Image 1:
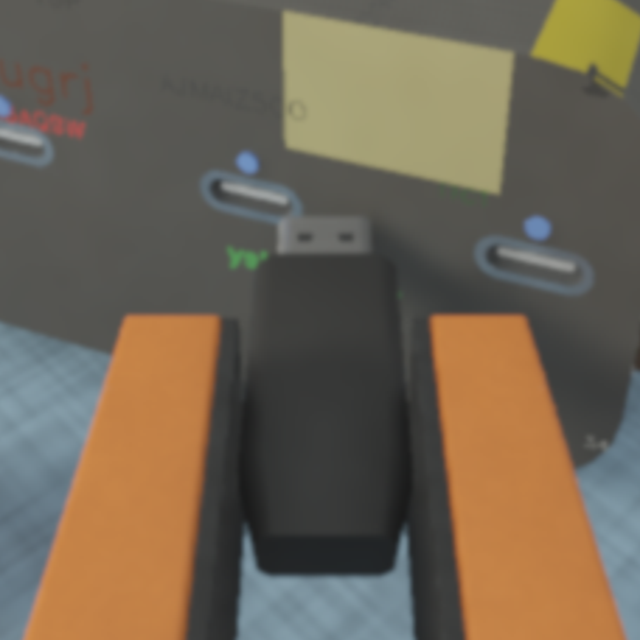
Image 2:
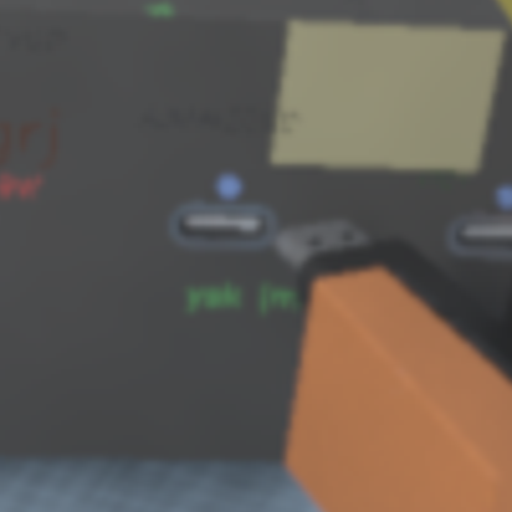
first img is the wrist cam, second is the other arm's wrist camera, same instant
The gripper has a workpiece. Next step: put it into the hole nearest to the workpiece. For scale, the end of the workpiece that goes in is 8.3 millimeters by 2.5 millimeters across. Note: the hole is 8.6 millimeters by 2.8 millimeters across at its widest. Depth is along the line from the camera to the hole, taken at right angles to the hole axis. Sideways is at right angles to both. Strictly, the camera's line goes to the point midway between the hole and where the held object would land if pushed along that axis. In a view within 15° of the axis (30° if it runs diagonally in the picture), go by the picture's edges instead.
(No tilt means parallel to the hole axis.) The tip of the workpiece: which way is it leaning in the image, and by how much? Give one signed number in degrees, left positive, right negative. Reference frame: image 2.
19°

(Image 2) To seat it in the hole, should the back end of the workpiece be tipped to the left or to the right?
left

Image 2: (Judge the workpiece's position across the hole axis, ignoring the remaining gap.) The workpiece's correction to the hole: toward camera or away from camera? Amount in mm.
Toward camera, 2.9 mm.

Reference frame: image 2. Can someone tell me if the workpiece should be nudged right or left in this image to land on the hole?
It should be nudged left.

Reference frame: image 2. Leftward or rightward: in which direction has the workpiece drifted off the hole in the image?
Rightward

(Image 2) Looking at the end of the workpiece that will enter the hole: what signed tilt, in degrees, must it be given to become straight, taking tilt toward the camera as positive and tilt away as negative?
-9°
